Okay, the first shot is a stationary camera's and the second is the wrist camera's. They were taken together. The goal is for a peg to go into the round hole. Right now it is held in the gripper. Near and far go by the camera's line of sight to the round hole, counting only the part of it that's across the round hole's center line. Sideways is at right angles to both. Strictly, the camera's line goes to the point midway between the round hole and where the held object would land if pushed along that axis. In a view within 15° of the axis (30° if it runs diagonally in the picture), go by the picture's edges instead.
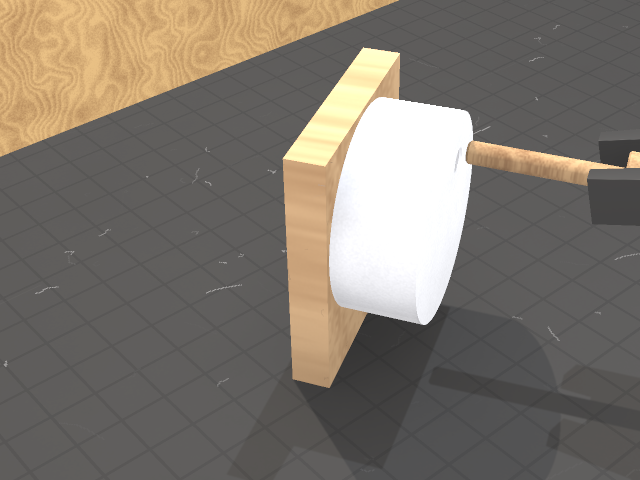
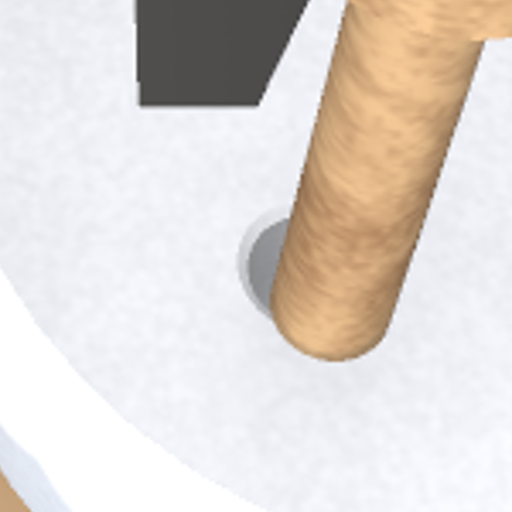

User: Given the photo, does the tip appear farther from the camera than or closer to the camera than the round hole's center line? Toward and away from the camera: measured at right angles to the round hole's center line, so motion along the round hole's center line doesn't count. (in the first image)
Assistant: Closer
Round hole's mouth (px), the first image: (458, 161)
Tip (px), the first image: (467, 151)
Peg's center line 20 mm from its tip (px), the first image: (539, 164)
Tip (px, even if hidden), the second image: (328, 311)
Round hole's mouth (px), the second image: (310, 266)
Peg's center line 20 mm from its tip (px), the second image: (381, 136)
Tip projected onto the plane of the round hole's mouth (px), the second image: (322, 330)
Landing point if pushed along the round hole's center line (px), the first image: (458, 150)
